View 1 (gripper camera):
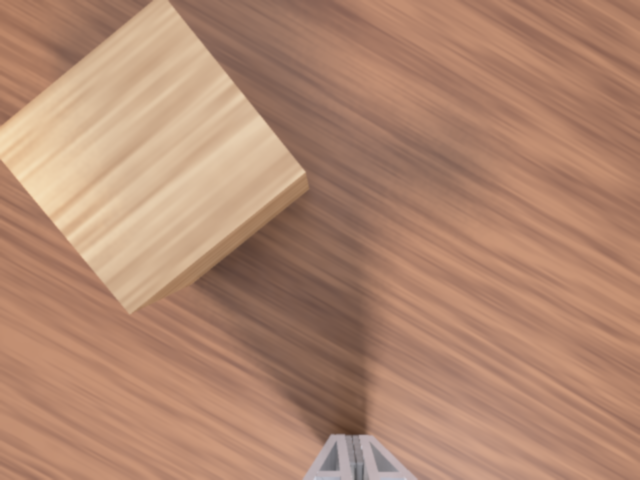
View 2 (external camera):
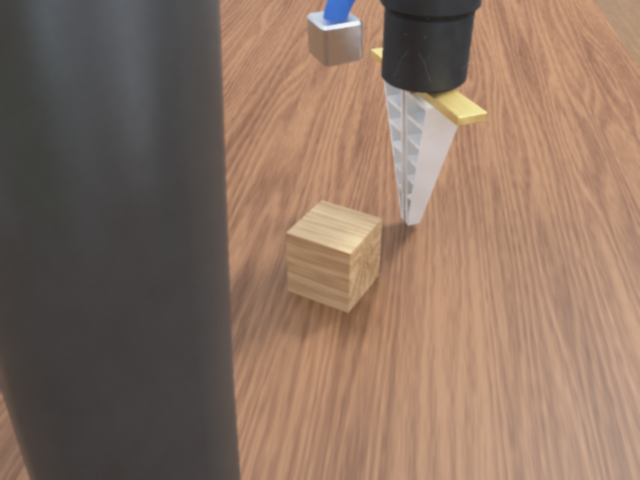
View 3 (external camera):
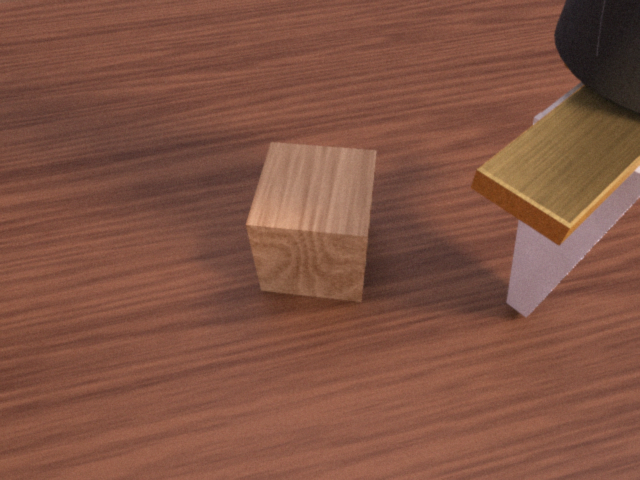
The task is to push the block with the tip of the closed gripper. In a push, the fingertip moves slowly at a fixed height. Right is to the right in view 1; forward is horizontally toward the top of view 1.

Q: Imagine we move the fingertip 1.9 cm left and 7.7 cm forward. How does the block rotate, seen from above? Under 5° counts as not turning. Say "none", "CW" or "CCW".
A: CCW
